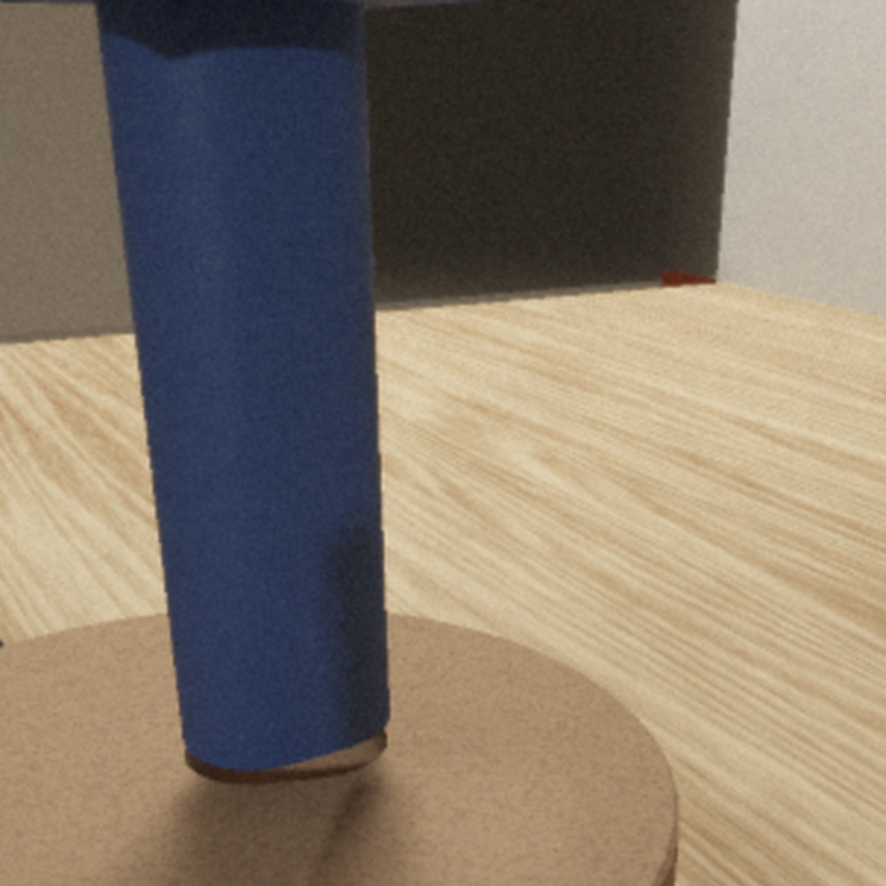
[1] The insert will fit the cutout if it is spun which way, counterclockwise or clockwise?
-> clockwise
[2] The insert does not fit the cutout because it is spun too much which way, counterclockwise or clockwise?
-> counterclockwise
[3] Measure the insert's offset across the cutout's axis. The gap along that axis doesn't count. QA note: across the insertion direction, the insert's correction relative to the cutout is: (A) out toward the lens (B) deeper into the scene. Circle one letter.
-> B
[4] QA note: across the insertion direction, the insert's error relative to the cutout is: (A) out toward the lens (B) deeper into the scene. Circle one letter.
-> A
